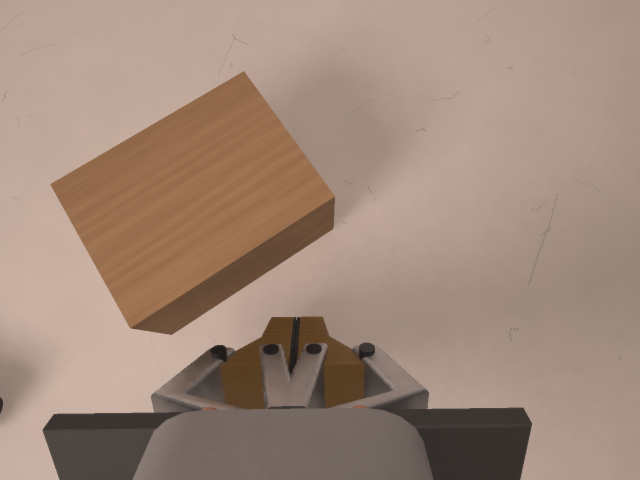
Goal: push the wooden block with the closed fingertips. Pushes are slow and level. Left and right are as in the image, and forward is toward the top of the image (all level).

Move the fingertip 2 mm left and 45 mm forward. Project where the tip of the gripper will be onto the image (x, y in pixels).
(294, 213)

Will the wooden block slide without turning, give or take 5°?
No
